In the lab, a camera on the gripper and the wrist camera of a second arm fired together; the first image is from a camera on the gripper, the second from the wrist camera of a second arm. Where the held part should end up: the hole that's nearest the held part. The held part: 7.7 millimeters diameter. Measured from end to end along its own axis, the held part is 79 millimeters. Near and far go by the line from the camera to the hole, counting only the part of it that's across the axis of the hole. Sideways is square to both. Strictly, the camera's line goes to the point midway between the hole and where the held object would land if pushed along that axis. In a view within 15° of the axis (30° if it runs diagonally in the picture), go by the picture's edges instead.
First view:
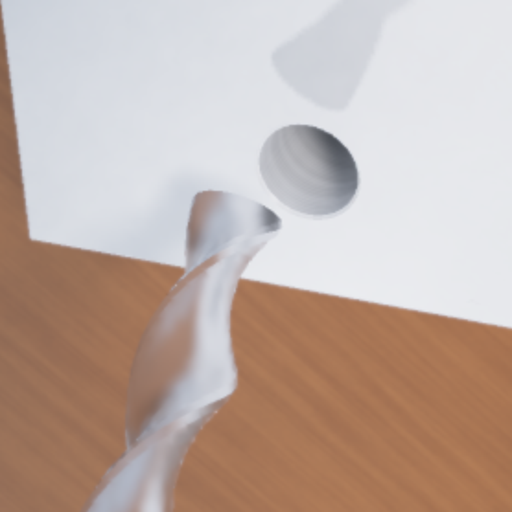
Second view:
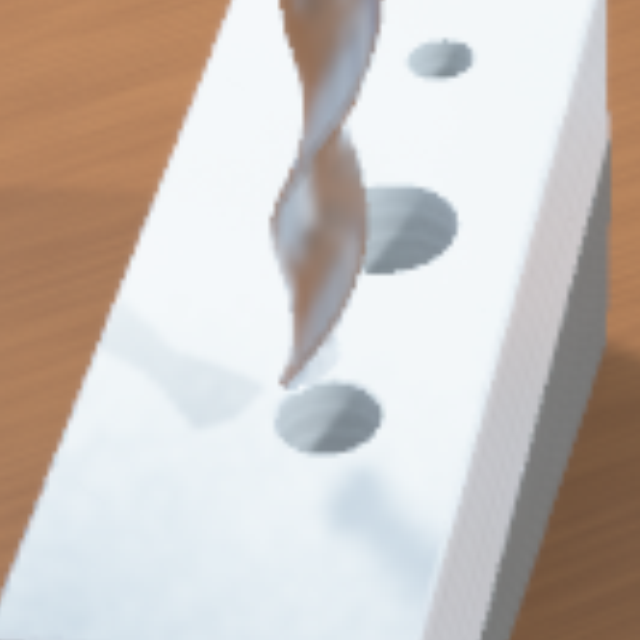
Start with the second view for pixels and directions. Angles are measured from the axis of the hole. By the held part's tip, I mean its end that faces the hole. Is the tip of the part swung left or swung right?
It's swung left.
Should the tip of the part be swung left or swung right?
It should be swung right.
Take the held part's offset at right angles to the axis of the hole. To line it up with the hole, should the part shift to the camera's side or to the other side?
the other side
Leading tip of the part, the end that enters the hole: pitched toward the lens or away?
Toward the lens
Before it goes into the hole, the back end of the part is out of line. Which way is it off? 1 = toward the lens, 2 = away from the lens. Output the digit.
2
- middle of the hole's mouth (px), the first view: (306, 172)
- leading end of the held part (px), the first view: (237, 211)
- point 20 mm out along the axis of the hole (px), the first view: (219, 297)
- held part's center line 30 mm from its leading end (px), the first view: (151, 475)
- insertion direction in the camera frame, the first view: [0.45, -0.44, 0.78]
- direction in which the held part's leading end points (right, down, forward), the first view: [0.29, -0.53, 0.80]
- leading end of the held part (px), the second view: (310, 366)
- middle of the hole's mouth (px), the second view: (327, 416)
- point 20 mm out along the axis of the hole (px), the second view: (309, 227)
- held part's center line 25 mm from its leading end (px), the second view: (326, 86)
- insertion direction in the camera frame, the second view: [0.18, 0.67, 0.72]
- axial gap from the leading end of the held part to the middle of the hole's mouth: 8.2 mm
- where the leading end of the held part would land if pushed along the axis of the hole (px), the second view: (317, 441)
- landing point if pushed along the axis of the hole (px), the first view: (272, 165)
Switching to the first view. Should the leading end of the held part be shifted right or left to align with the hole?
right
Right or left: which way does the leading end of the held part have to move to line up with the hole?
right
